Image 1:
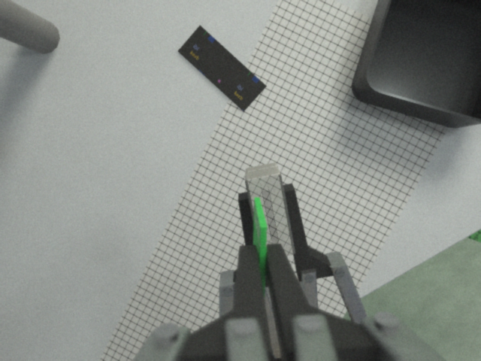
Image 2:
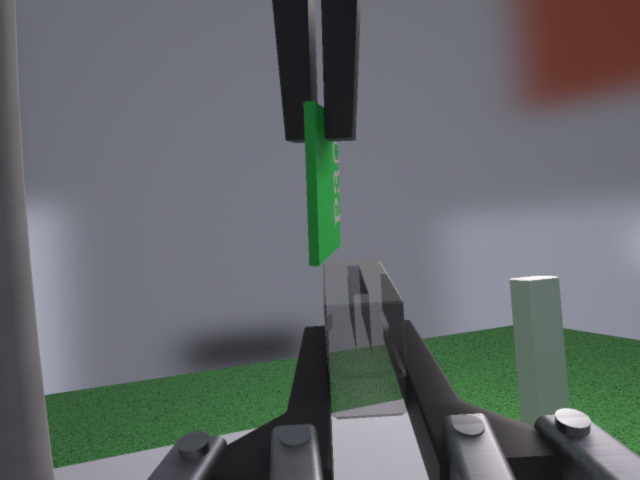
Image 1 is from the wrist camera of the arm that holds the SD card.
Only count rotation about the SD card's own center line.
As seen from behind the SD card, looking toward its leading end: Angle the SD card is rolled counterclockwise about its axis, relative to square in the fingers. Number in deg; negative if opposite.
-4
